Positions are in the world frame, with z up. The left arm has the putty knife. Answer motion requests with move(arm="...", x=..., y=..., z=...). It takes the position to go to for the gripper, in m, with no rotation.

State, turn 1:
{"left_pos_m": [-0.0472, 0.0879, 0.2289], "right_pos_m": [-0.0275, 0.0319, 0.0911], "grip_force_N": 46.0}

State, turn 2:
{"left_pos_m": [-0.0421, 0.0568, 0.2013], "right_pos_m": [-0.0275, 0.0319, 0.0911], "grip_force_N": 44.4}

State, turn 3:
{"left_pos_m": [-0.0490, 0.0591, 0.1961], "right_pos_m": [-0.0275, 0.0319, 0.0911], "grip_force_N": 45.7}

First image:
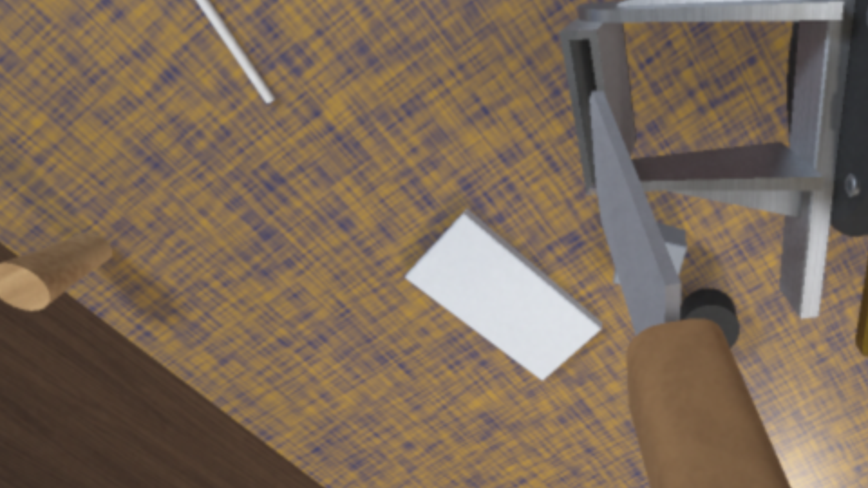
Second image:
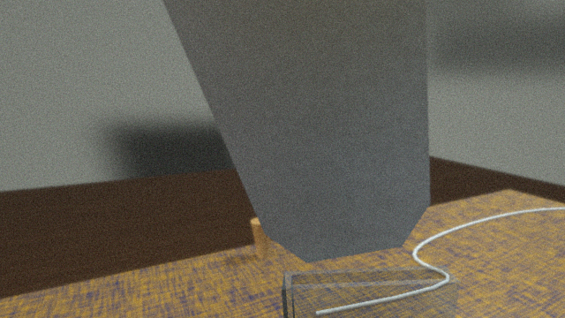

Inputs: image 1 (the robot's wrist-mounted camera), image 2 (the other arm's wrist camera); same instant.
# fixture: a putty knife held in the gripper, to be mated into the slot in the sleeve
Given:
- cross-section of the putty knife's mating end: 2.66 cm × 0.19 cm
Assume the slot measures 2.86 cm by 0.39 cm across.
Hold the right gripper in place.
move(arm="right", x=-0.0275, y=0.0319, z=0.0911)
